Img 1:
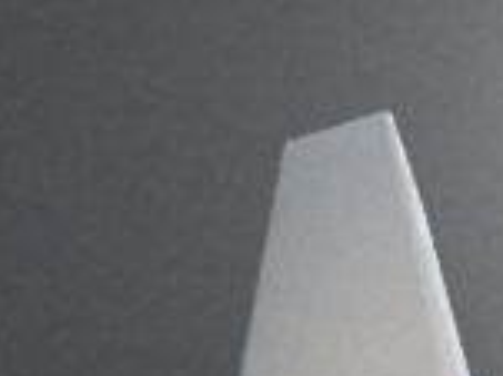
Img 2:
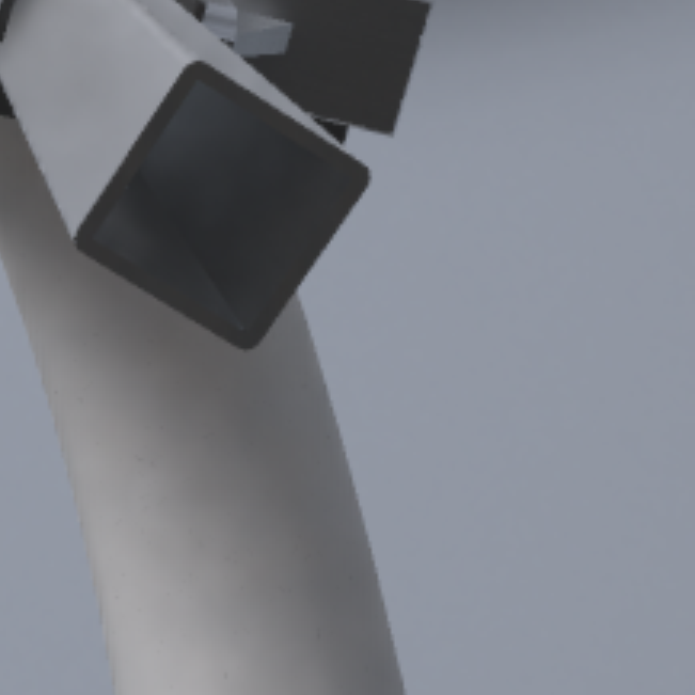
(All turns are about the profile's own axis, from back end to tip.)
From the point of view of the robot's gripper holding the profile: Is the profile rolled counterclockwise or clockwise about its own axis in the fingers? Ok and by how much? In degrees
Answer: Counterclockwise, 18.1°

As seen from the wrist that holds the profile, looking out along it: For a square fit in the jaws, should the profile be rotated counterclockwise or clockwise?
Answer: Clockwise

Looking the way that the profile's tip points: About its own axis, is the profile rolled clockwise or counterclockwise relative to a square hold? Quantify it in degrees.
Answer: Counterclockwise, 18.1°
